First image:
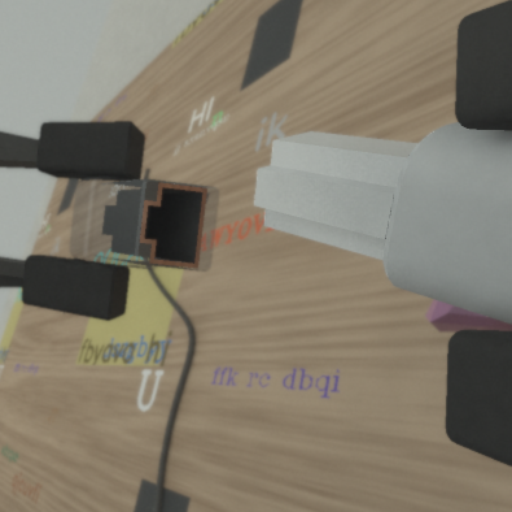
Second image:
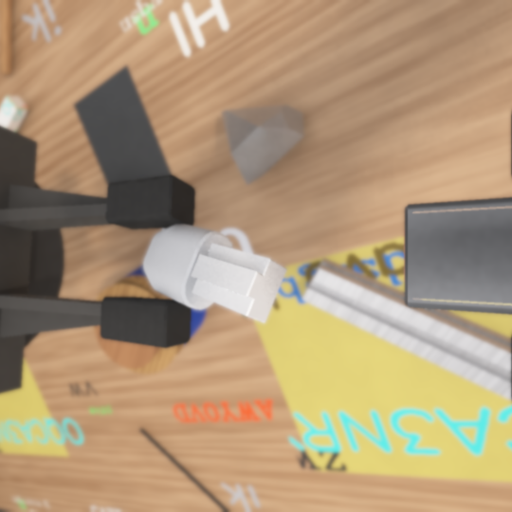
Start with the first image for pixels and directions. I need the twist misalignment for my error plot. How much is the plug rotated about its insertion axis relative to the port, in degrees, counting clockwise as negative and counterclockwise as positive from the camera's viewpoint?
17°
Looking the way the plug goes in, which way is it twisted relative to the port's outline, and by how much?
Counterclockwise, 17°
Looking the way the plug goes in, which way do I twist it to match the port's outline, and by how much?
Clockwise, 17°
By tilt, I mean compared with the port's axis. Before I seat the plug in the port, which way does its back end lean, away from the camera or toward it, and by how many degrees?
Away from the camera, by 15 degrees.
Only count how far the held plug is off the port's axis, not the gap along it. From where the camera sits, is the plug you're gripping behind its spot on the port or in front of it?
Behind
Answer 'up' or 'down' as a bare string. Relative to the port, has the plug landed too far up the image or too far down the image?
up
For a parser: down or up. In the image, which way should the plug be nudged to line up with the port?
down
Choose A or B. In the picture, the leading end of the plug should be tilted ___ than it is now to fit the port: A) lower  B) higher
A
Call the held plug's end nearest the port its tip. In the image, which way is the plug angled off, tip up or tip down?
Tip up
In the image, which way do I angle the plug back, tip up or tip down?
Tip down
